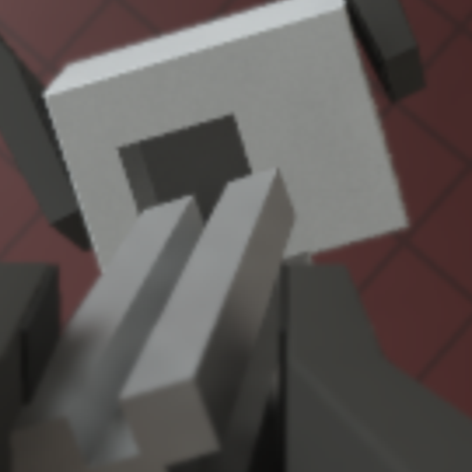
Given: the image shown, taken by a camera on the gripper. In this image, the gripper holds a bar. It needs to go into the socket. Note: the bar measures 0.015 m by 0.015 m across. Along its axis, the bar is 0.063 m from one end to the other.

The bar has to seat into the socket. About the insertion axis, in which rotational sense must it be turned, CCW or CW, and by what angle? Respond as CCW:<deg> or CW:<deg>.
CW:3

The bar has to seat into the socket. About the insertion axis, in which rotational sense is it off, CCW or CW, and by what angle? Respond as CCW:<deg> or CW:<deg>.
CCW:3

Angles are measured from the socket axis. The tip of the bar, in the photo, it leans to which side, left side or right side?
right

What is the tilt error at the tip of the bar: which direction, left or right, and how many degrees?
Right, 5°

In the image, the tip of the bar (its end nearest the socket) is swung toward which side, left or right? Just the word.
right

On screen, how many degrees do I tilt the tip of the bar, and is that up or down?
2°, down

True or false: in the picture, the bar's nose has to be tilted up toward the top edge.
False

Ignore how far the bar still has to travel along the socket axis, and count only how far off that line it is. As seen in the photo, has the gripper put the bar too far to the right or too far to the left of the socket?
It has put it too far to the right.

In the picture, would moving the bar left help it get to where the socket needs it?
Yes

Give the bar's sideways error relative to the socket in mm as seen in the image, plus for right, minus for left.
+6.9 mm

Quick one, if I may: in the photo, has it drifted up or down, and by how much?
Up, 2.1 mm

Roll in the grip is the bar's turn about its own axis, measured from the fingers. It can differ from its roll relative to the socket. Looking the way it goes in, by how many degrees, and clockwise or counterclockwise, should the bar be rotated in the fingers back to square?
It should be rotated 20° clockwise back to square.

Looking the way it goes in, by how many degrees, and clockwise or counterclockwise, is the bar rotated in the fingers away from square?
It's rotated 20° counterclockwise away from square.
